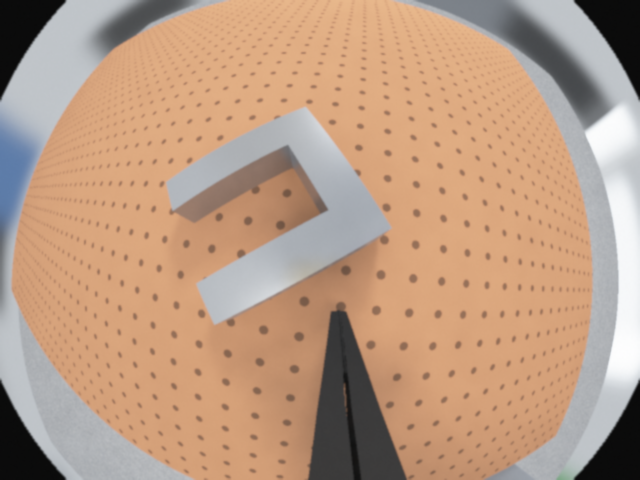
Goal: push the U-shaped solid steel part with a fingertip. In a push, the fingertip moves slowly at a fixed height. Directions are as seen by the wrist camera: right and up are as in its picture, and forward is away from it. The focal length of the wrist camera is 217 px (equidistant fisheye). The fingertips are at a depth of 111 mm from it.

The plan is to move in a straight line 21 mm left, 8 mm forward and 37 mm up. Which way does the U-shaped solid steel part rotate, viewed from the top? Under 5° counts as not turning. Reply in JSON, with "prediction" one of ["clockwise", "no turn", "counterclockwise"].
{"prediction": "no turn"}

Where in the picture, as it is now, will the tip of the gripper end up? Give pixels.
(299, 246)

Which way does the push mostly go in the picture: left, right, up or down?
up
